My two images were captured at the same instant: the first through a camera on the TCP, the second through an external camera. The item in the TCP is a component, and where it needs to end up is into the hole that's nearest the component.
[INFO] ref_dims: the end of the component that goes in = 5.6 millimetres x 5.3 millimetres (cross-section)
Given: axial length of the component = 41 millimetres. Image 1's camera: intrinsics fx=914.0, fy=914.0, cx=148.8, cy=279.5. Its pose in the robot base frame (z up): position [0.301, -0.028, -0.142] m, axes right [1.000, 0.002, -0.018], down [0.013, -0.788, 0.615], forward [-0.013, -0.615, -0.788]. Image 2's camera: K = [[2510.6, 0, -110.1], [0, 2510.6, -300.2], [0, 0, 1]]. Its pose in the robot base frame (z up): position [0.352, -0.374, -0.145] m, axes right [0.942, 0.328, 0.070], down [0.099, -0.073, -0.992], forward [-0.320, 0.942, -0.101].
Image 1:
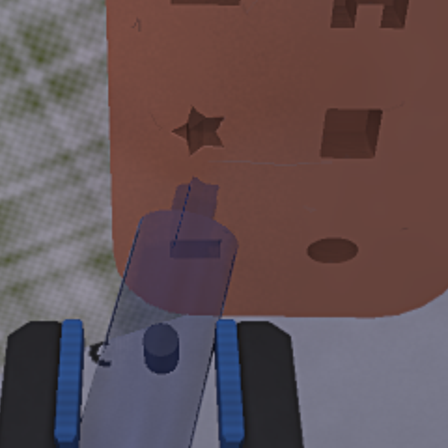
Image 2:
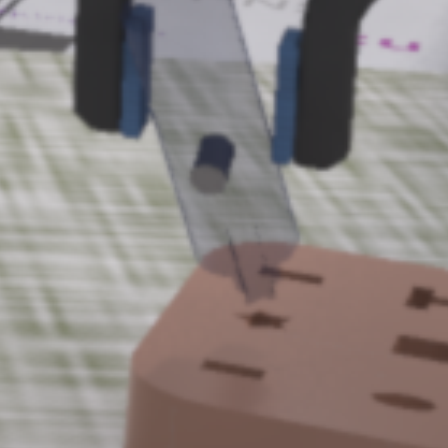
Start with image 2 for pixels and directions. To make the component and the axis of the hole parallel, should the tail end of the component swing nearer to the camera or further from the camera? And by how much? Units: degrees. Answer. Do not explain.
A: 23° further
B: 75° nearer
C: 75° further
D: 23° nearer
A
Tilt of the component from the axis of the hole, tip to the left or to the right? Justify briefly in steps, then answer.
Tip at (260, 290)
30 mm back along its center line: (199, 83)
If it were straight, that would be at (282, 38)
The difference has a component of 77.0 px to the left
At about 8.91 px/mm, that's 77.0 / 8.91 = 8.6 mm
Its tail end leans asin(8.6 / 30) = 17° that way, so its tip points to the right
Answer: Right
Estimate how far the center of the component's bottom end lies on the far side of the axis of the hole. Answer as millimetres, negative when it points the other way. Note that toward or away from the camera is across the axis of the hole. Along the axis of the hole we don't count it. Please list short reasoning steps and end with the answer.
Image 2: tip at (260, 290), hole at (263, 319)
Image 1: tip at (200, 188), hole at (200, 132)
Let g be the gap along the axis, d the offset away from image 2's camera, and s the offset to the right in image 2
s ≈ -0.7 mm
In image 2 it looks 3.3 mm out along the axis: 0.95 g + 0.32 d = 3.3
In image 1 it looks 7.0 mm out along the axis: 0.48 g - 0.87 d - 0.07 s = 7.0
Solving: g = 5.2 mm, d = -5.1 mm
Answer: -5.1
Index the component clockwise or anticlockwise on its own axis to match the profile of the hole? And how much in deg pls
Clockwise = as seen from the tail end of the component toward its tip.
Anticlockwise, 2°
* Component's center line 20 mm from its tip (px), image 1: (162, 331)
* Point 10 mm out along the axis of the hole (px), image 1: (202, 174)
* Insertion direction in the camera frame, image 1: [0.02, -0.62, 0.79]
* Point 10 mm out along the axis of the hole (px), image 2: (270, 238)
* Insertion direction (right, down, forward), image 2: [-0.07, 0.99, 0.10]
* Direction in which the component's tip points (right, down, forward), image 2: [0.29, 0.86, 0.41]
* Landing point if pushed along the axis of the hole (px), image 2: (256, 333)
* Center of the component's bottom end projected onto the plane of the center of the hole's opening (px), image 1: (199, 167)
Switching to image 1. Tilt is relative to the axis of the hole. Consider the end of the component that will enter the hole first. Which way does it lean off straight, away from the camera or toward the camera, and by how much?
Toward the camera, 24°
